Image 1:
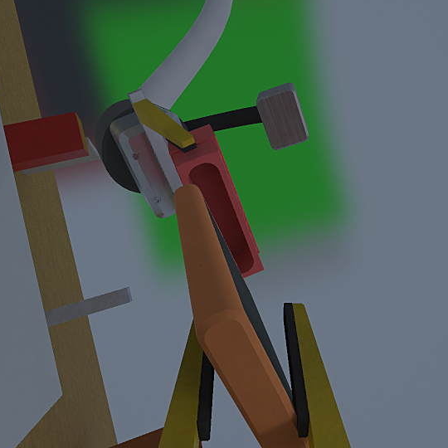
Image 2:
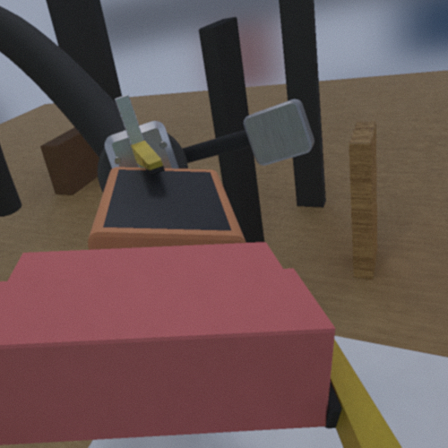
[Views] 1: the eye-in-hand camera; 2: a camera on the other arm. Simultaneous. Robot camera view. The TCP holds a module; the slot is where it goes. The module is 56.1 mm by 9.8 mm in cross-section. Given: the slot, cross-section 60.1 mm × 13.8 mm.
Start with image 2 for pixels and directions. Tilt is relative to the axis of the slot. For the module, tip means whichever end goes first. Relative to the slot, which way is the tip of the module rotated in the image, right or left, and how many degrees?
Left, 3 degrees
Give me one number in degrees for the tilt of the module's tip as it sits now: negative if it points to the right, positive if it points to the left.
+3°
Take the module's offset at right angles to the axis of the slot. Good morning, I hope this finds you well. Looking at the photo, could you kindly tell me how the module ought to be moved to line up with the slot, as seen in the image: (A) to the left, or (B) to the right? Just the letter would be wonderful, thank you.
A
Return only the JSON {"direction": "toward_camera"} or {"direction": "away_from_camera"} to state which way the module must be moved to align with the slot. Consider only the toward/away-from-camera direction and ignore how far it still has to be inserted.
{"direction": "toward_camera"}
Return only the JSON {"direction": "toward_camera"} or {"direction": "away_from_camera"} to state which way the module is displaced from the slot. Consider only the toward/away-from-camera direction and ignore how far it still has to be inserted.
{"direction": "away_from_camera"}
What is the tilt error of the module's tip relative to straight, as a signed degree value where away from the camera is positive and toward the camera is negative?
+2°
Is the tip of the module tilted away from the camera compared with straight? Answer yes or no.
yes
